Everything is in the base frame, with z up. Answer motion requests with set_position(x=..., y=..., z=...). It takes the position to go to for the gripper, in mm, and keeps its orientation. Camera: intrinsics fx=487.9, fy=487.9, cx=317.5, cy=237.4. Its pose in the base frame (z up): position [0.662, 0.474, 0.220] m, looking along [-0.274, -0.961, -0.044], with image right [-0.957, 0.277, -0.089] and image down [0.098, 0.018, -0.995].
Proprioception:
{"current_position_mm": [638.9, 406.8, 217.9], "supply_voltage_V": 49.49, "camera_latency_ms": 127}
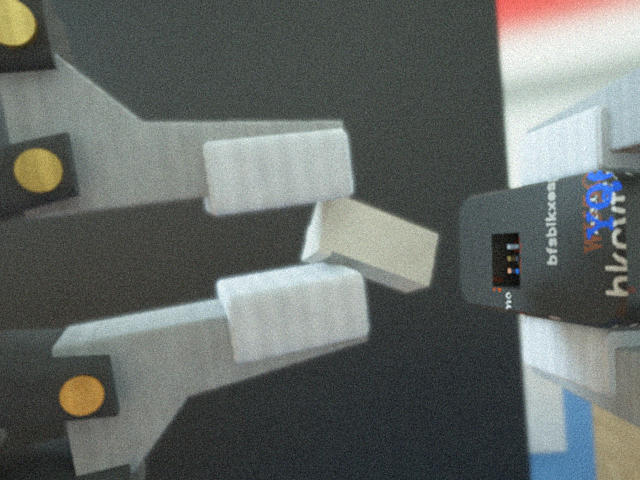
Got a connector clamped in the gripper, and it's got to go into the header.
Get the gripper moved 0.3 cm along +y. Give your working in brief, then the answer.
Now at [638.9, 406.8, 217.9]
Move by [0.0, 3.0, 0.0]
x: 638.9 + 0.0 = 638.9
y: 406.8 + 3.0 = 409.8
z: 217.9 + 0.0 = 217.9
=> set_position(x=638.9, y=409.8, z=217.9)
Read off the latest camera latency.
127 ms
